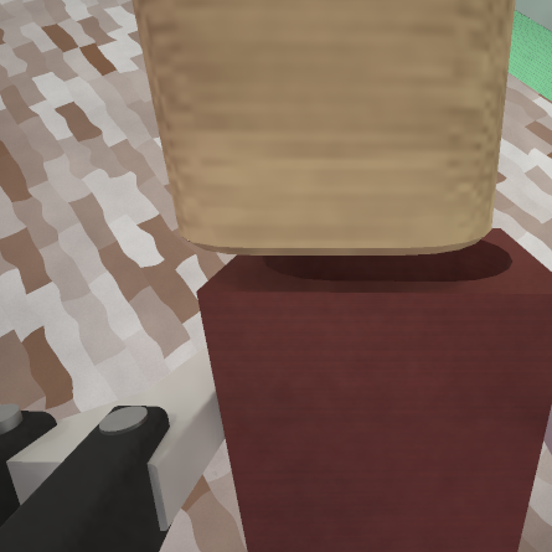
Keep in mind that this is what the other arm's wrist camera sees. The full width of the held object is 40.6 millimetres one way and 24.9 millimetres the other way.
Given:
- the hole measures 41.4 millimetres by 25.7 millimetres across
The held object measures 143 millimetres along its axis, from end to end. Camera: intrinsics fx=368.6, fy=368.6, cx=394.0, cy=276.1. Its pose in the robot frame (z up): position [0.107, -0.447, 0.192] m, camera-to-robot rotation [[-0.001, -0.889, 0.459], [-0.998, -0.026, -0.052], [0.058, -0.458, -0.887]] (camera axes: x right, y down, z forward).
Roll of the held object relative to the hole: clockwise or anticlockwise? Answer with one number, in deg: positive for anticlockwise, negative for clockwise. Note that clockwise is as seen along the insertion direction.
0
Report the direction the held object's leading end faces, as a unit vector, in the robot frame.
[-0.67, -0.03, -0.75]
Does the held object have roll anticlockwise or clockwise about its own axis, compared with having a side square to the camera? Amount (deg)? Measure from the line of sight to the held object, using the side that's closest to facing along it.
6 deg clockwise
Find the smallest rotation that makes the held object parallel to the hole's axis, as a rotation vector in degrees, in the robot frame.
[1, -1, -1]
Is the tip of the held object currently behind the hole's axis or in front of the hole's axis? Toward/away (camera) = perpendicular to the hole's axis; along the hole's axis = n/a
In front
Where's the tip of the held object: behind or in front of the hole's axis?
In front
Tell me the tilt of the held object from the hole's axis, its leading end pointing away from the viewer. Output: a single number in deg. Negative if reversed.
-1
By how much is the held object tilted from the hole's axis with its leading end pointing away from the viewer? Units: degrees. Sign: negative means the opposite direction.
-1
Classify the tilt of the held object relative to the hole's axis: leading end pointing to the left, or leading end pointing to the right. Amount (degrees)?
1 deg right
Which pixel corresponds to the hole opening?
(388, 251)
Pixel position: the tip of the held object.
(341, 230)
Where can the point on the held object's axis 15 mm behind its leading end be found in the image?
(336, 112)
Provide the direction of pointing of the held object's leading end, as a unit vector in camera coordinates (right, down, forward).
[-0.01, 0.93, 0.36]
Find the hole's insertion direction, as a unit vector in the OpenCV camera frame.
[-0.02, 0.93, 0.38]
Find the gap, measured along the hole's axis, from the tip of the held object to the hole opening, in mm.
6.3
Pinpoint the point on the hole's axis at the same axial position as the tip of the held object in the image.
(389, 215)
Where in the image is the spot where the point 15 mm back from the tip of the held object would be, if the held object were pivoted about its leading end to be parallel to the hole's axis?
(337, 112)
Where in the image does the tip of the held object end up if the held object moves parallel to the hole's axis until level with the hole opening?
(342, 273)
